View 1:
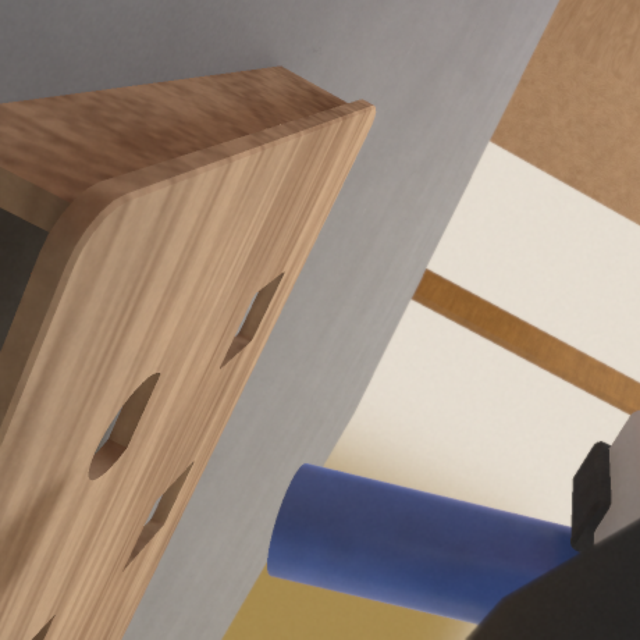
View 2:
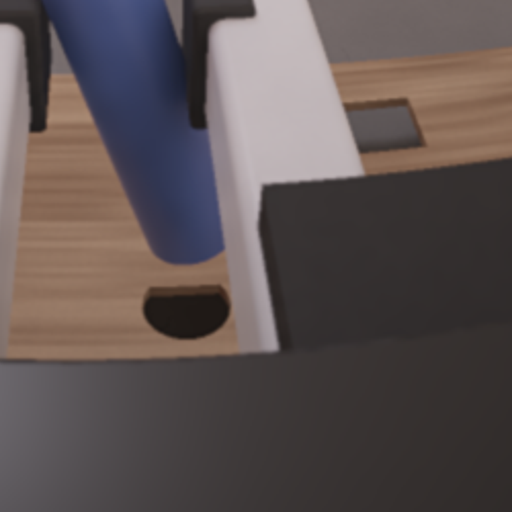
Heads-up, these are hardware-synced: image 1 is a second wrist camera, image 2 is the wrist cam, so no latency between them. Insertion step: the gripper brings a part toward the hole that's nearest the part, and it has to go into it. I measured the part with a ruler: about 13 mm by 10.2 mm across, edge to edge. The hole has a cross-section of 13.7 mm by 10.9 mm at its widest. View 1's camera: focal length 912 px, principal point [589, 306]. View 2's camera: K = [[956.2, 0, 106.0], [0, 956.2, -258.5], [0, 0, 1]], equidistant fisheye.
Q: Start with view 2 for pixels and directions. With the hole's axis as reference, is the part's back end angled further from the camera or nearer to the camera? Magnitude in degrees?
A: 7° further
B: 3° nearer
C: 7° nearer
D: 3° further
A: B

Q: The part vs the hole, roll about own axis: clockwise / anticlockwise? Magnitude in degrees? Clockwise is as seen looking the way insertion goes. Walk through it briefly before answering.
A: Across its tip, its midline runs from [146, 238] to [238, 218]
Matched to the hole, that would run from [146, 238] to [238, 218]
So it's rolled about 0°
Answer: 0°

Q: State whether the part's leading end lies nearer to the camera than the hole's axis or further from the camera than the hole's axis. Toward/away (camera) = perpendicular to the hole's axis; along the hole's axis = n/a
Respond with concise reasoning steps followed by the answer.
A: View 2: tip at [192, 228], hole at [186, 305]
View 1: tip at [289, 518], hole at [126, 425]
Let g be the gap along the axis, d the offset away from view 2's camera, and s the offset to the right in view 2
s ≈ 0.3 mm
In view 2 it looks 10.9 mm out along the axis: 0.6 g + 0.8 d = 10.9
In view 1 it looks 20.2 mm out along the axis: 0.98 g + 0.19 d + 0.1 s = 20.2
Solving: g = 21.0 mm, d = -2.1 mm
Answer: nearer

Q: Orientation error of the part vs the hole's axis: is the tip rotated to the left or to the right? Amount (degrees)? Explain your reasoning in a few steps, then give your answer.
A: Tip at [192, 228]
30 mm back along its center line: [132, 74]
If it were straight, that would be at [199, 62]
The difference has a component of 66.5 px to the left
At about 8.45 px/mm, that's 66.5 / 8.45 = 7.9 mm
Its back end leans asin(7.9 / 30) = 15° that way, so its tip points to the right
Answer: right, 15°

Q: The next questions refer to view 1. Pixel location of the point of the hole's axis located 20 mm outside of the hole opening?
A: [287, 503]

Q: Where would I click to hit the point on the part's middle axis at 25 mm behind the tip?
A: [501, 569]

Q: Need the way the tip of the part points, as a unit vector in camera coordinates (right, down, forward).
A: [-0.97, -0.24, -0.04]

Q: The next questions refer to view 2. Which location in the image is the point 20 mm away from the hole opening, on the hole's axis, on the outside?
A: [190, 221]

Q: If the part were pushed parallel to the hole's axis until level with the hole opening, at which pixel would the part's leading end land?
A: [187, 317]

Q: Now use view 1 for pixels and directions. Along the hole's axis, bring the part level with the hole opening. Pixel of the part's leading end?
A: [116, 434]
